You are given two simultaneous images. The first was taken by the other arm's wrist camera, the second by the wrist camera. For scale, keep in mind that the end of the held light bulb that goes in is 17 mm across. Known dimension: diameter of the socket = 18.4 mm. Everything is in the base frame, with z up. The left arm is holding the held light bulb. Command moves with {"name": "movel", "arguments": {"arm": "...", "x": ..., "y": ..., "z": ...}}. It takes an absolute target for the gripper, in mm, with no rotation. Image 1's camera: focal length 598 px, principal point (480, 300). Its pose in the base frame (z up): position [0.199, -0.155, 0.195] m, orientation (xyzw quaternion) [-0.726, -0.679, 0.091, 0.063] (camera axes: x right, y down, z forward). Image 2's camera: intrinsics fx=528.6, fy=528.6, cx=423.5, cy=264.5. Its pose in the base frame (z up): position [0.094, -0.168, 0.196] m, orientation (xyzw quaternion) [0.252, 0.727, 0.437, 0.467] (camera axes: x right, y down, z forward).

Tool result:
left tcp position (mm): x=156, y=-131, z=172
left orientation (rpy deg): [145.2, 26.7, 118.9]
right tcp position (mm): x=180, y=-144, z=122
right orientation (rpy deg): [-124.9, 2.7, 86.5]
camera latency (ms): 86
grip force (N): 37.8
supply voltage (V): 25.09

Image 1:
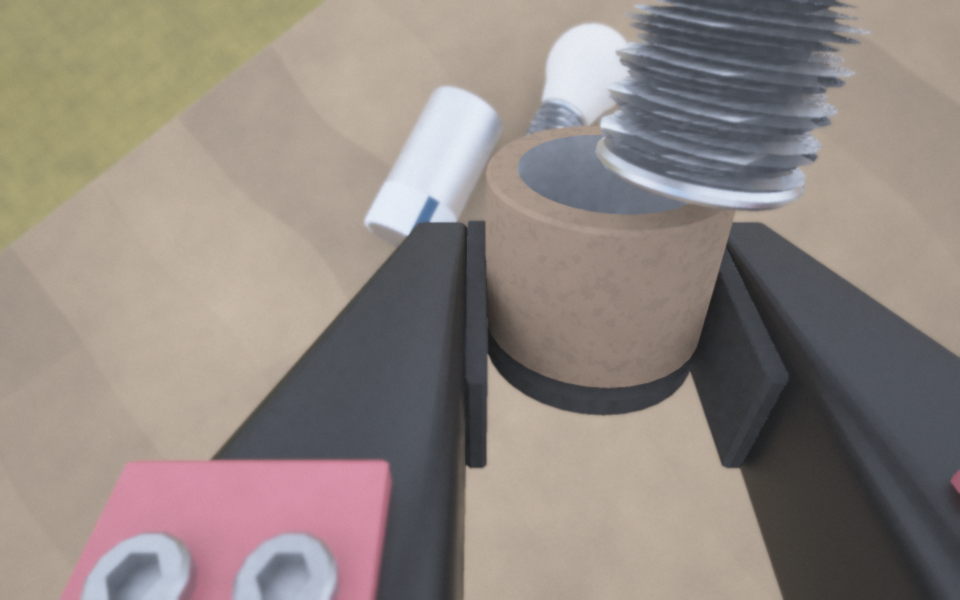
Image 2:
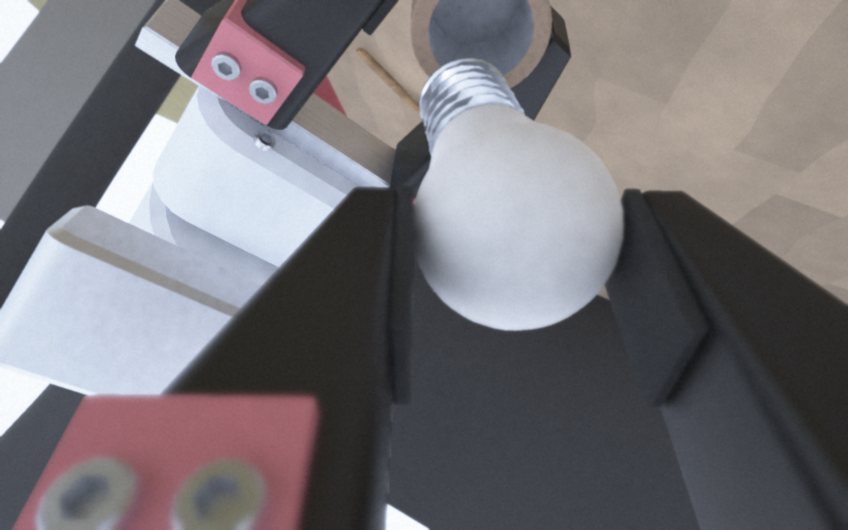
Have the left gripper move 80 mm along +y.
{"name": "movel", "arguments": {"arm": "left", "x": 156, "y": -51, "z": 172}}
